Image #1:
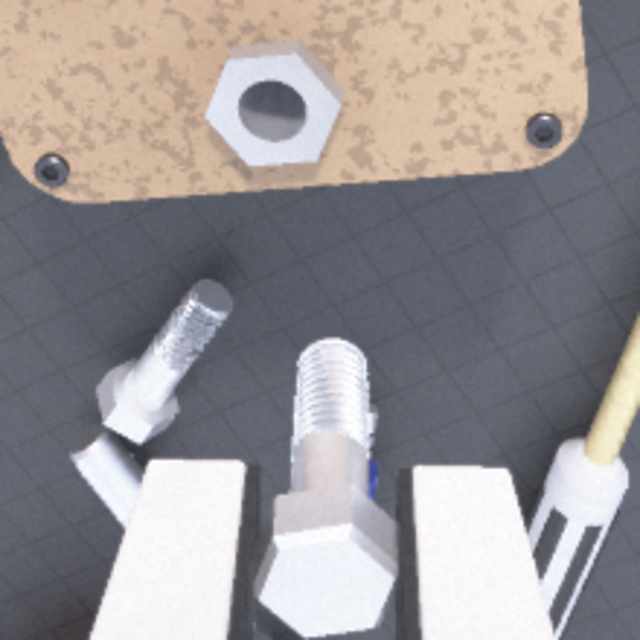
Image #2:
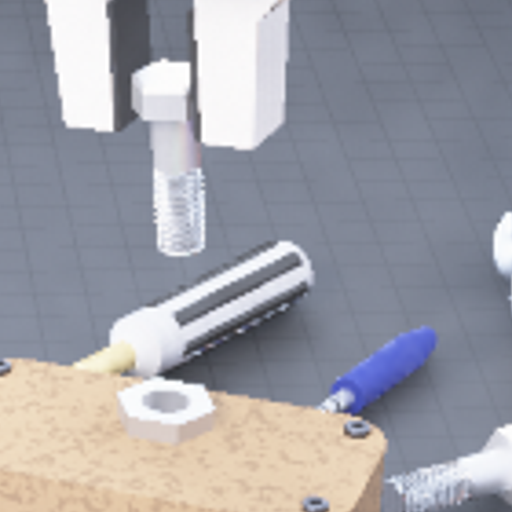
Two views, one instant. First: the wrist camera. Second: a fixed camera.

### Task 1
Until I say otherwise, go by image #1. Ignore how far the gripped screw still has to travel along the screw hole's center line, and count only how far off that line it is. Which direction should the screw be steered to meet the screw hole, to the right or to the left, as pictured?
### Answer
It should be steered to the left.

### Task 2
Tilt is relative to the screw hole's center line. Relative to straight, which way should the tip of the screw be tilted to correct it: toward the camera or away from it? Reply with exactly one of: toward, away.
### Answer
toward

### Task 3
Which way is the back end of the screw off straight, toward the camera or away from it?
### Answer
Toward the camera, by 3°.

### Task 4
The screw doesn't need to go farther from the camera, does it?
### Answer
No, it doesn't.

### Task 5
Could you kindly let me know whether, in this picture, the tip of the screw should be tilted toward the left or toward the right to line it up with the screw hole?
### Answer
The tip should be tilted toward the right.

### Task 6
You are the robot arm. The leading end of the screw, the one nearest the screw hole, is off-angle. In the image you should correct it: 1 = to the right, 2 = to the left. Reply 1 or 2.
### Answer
1
